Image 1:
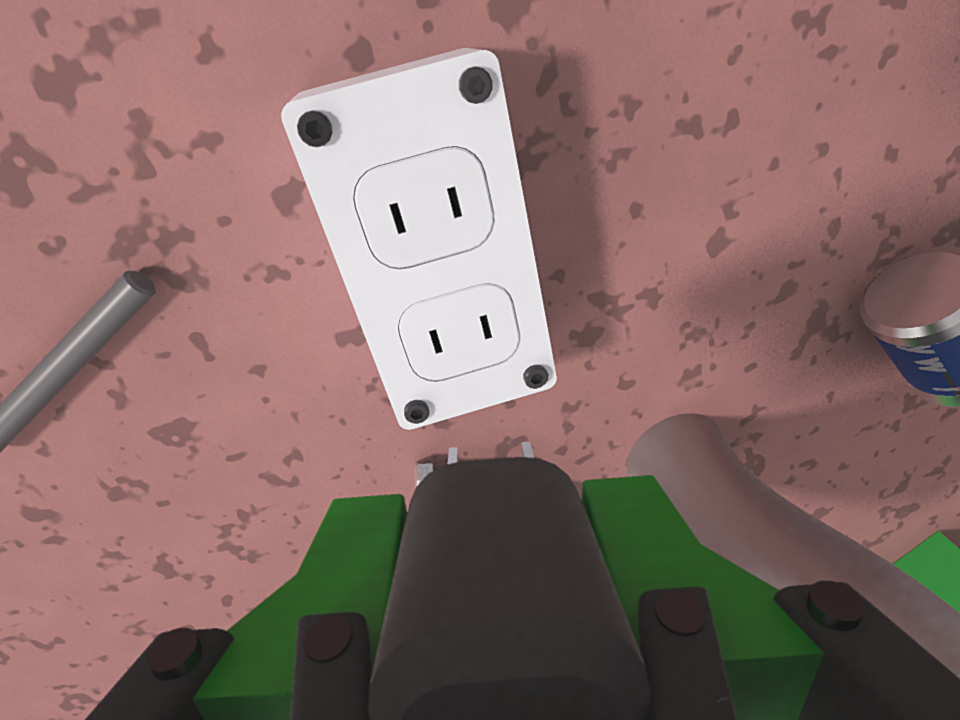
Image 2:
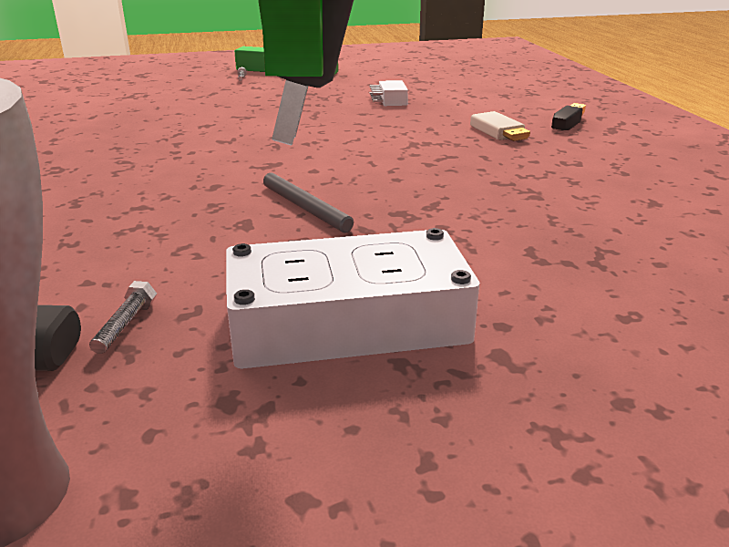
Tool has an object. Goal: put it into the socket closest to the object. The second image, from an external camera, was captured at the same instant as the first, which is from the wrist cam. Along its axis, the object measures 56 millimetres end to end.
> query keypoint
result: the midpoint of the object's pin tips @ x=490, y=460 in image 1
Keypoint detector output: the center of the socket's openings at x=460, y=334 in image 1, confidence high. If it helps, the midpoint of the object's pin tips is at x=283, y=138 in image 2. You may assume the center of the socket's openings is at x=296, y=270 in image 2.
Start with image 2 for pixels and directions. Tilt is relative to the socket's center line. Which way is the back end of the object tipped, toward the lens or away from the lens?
Away from the lens

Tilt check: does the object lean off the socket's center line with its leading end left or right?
Left

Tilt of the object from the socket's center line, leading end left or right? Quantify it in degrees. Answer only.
Left, 17°

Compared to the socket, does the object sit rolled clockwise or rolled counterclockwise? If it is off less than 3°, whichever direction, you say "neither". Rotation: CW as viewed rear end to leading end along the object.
Clockwise

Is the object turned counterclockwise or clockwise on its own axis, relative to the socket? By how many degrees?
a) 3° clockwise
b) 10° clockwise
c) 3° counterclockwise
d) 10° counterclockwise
b

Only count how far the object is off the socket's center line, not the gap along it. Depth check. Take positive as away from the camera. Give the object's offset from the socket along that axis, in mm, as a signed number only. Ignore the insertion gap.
+1.8

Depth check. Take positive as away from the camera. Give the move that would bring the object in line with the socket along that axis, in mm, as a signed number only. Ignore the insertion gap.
-1.8
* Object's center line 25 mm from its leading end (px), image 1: x=496, y=539
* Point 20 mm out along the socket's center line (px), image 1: x=474, y=376
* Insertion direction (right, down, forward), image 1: [-0.18, -0.49, 0.85]
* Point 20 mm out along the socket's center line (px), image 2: x=293, y=216
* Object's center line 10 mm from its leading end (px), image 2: x=291, y=106
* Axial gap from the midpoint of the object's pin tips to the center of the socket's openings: 45.2 mm
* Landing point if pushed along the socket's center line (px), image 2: x=291, y=267
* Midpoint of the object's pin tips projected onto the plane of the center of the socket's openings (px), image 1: x=454, y=341
